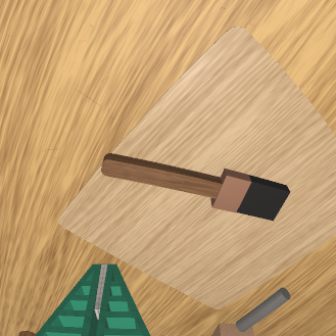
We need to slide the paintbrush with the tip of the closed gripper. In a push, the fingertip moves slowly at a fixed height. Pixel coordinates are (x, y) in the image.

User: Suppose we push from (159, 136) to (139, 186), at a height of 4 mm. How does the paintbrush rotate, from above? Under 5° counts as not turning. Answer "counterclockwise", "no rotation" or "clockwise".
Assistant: counterclockwise
